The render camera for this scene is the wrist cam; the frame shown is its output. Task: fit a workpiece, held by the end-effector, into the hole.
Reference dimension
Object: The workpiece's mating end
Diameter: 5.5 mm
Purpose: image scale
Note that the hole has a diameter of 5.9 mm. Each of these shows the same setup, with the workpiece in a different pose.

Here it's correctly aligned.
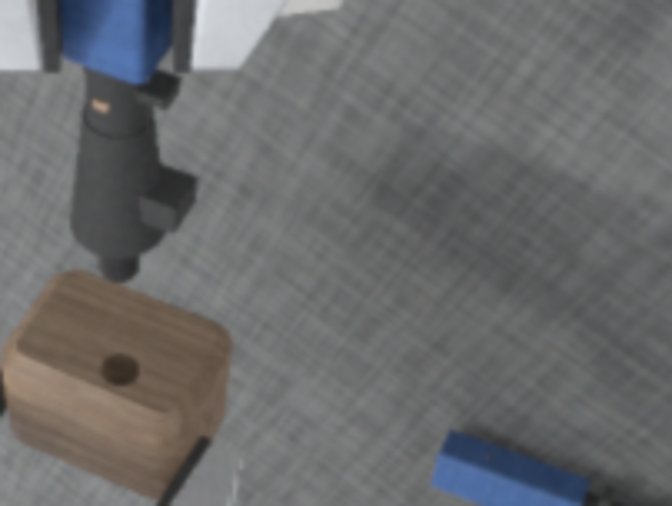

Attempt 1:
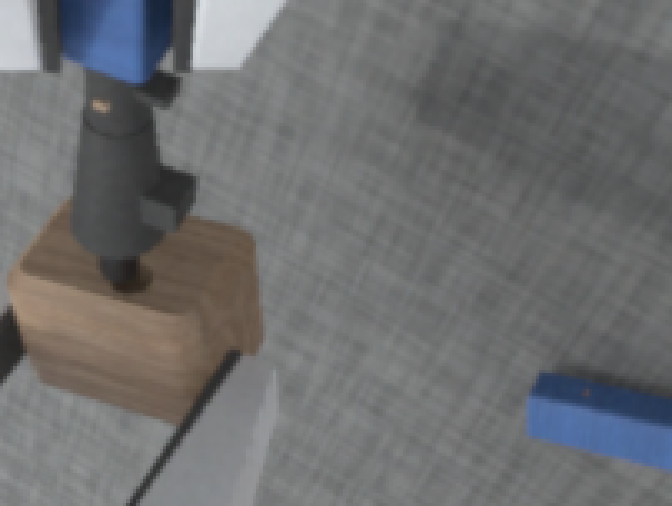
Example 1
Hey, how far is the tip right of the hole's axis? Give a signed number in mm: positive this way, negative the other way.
-1.3

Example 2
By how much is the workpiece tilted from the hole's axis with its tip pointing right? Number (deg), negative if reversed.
-7.2

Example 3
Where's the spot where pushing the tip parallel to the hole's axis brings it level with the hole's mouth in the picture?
(121, 278)

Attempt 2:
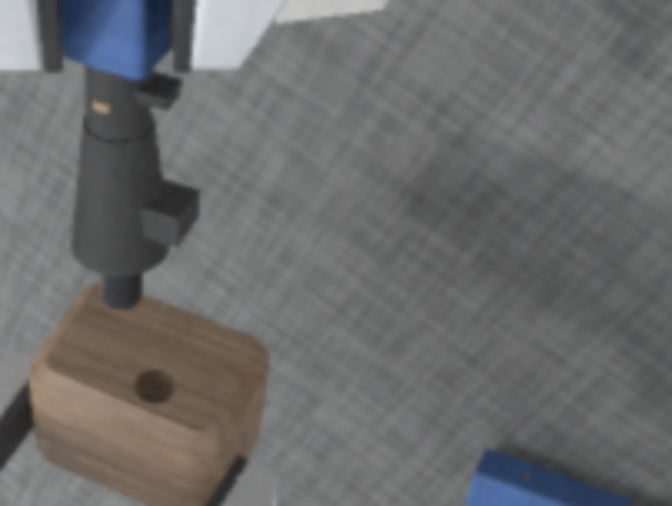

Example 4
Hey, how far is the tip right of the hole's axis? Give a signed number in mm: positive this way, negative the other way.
-4.6

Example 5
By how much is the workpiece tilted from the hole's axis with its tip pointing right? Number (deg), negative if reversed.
+0.5

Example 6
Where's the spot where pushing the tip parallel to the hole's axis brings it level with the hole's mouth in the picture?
(122, 379)

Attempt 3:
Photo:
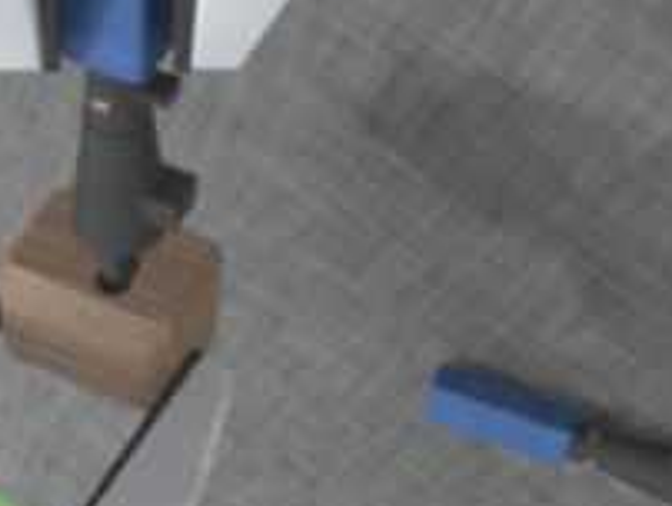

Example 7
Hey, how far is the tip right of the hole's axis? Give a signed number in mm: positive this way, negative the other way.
+1.0

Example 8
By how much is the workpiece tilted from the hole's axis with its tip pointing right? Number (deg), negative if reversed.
0.0

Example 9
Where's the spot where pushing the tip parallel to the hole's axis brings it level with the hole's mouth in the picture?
(120, 339)

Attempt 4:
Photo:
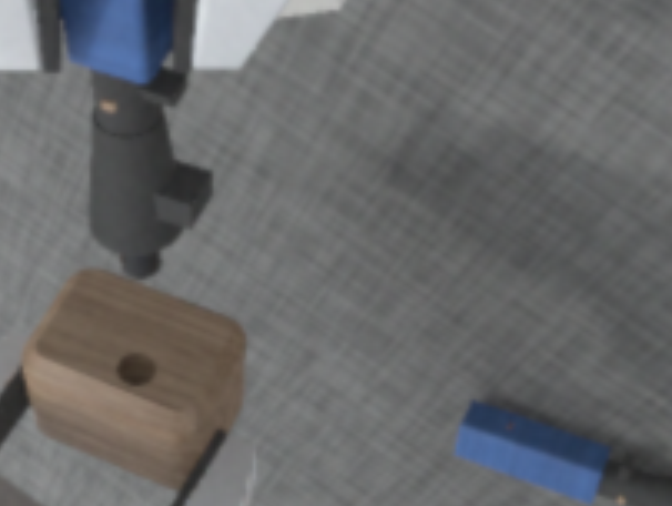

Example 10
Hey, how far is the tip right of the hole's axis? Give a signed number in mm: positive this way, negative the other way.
+1.8

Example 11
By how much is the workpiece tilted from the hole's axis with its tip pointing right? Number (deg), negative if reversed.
+0.8

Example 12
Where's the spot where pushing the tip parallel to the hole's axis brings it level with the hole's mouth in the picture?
(149, 375)

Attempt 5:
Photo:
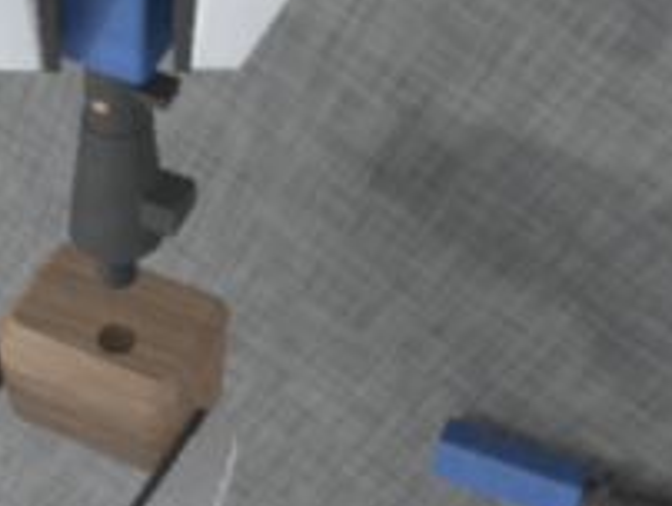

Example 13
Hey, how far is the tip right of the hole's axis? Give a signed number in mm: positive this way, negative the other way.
+0.2

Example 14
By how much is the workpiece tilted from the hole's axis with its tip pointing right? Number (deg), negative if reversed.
-0.3

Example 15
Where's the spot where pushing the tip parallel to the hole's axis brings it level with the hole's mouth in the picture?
(118, 365)
